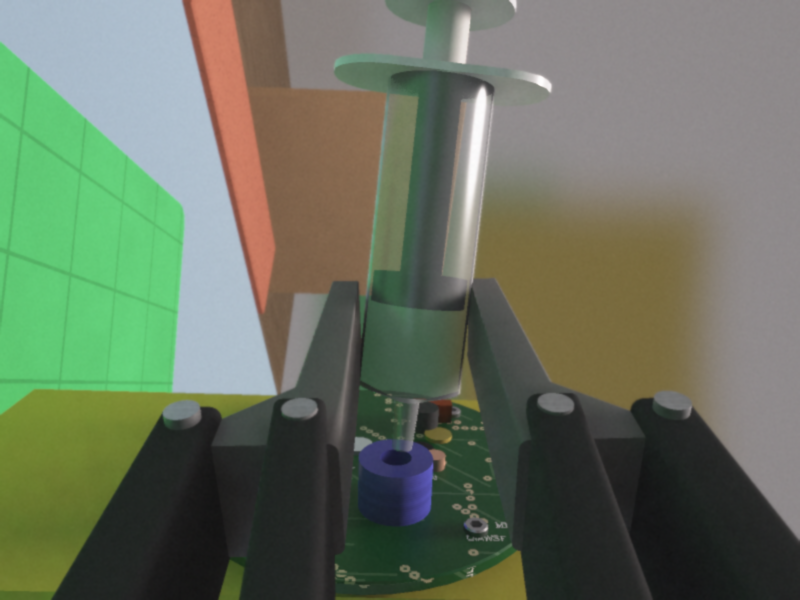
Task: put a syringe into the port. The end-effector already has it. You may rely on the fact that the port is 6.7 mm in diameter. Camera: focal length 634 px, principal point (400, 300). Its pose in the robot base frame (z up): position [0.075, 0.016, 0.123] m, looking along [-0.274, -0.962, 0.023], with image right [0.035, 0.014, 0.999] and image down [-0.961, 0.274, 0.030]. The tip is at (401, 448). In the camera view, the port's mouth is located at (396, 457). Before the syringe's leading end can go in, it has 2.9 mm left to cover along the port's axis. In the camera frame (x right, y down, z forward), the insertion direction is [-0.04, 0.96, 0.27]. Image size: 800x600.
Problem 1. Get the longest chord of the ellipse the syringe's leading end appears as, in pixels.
20 px

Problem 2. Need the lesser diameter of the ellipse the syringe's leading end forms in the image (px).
6 px

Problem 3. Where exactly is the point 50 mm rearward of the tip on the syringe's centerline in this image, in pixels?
(427, 210)

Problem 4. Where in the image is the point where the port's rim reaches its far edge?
(396, 449)

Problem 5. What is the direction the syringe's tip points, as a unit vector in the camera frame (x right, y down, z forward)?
[-0.11, 0.99, 0.09]

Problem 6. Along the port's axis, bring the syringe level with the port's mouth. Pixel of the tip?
(401, 460)

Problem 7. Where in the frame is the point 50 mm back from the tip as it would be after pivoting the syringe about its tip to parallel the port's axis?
(411, 211)

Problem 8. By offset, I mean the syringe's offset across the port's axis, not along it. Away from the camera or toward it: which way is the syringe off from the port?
toward

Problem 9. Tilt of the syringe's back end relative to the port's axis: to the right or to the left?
right

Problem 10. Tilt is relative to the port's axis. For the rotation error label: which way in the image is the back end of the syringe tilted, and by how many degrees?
Right, 4°

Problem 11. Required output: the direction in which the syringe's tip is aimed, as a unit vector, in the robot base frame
[-0.98, 0.18, -0.07]

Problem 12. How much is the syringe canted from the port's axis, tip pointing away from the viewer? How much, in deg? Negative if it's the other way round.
-11

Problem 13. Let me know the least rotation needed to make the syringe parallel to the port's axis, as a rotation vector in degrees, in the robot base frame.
[0, 4, 11]

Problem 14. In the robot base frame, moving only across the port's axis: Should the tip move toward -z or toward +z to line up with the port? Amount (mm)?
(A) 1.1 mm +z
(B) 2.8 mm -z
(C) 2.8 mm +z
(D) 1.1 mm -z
D

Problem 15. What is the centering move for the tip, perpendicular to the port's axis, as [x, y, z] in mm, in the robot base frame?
[0.0, -1.2, -1.1]

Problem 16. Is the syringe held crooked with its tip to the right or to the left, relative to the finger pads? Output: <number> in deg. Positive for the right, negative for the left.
-7

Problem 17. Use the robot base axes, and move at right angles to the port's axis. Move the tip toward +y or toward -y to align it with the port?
-y
